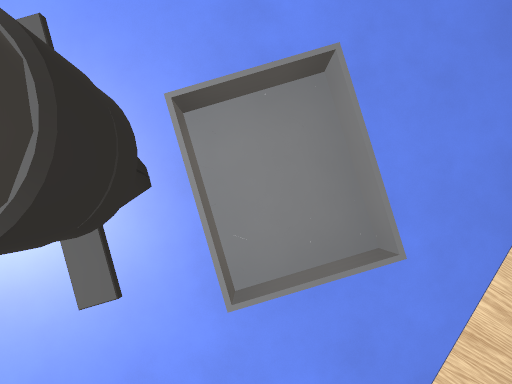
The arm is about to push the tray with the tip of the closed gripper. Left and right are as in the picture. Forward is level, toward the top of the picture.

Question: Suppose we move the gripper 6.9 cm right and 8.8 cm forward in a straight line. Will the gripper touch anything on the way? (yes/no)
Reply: yes
